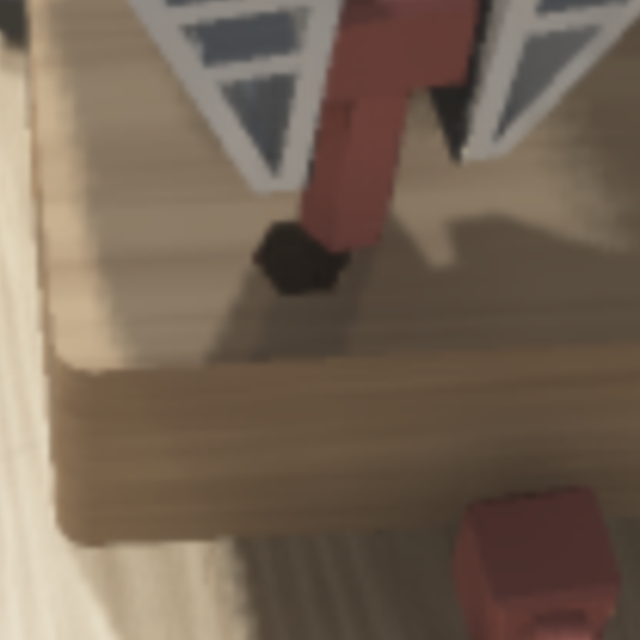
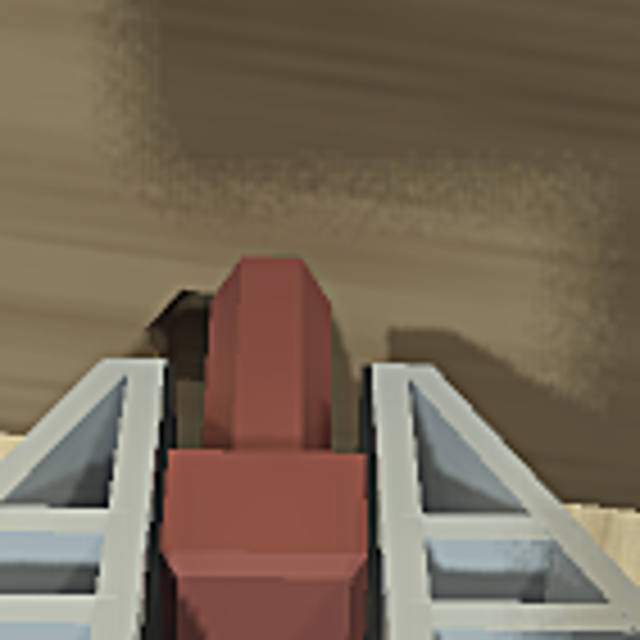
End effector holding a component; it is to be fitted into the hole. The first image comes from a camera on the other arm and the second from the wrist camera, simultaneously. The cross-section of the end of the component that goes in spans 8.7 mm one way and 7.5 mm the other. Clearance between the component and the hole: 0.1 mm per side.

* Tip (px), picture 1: (344, 214)
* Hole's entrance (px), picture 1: (302, 256)
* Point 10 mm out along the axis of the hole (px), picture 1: (310, 191)
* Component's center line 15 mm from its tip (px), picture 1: (359, 116)
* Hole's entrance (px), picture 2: (205, 339)
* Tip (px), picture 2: (270, 301)
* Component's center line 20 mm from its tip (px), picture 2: (266, 467)
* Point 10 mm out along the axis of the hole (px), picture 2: (201, 416)
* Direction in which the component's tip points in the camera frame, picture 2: [-0.01, -0.56, 0.83]
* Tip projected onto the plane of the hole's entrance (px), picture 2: (270, 299)
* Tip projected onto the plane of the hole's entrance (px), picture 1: (344, 215)
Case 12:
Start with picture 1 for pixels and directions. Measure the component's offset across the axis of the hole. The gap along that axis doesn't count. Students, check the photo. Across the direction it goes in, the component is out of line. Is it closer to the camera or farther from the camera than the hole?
Farther
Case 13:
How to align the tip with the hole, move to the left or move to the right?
Left
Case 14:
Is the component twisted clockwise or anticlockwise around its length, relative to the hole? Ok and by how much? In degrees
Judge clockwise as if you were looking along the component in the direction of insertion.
Anticlockwise, 7°
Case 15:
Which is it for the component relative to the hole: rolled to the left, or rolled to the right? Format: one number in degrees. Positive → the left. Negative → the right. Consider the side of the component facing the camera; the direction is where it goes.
-7
